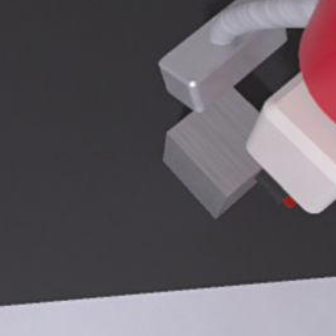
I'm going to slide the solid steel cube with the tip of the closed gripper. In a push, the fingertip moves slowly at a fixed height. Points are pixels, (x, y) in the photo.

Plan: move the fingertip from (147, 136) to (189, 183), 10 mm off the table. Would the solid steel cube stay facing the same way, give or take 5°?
No.
